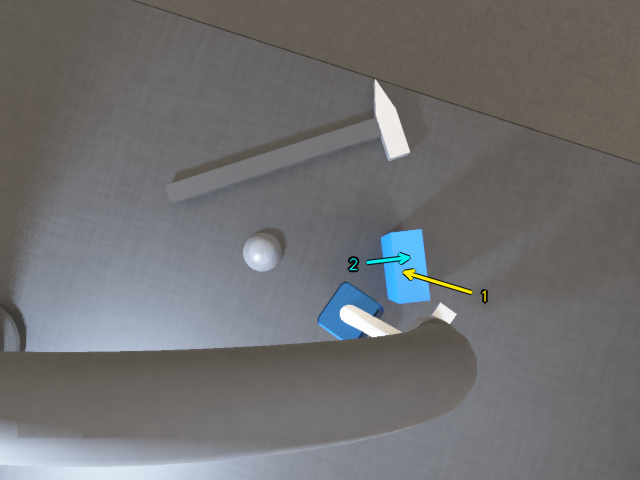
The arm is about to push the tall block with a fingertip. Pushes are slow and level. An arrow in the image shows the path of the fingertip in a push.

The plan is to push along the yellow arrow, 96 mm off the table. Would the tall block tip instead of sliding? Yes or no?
Yes
